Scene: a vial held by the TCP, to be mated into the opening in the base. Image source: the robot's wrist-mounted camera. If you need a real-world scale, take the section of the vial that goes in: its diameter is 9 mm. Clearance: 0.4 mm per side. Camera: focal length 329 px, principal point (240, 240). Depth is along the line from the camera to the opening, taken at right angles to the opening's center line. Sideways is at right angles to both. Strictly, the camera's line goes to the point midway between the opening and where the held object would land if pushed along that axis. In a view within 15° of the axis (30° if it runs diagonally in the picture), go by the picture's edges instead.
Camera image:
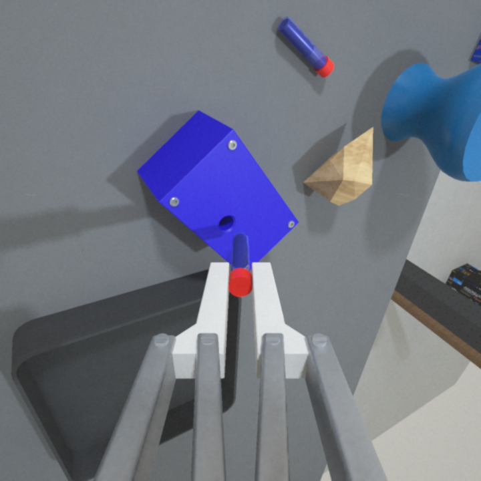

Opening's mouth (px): (227, 224)
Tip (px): (240, 238)
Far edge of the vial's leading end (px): (244, 243)
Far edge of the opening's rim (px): (231, 228)
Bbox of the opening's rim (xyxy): [219, 216, 234, 231]
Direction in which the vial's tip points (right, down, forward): [0.00, -0.47, 0.88]
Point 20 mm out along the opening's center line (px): (243, 240)
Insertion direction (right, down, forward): [-0.47, -0.50, 0.73]
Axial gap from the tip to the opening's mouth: 13.9 mm
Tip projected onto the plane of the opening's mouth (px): (229, 226)
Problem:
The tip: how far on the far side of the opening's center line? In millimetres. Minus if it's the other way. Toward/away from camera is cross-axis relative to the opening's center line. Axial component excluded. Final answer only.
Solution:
+2.9
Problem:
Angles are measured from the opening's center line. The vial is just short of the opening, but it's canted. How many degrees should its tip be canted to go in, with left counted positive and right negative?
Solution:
+18.8°
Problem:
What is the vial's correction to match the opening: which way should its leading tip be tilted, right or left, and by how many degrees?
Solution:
Left, 18.8 degrees
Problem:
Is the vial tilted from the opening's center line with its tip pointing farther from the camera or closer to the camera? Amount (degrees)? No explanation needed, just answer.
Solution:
Farther, 22.4 degrees
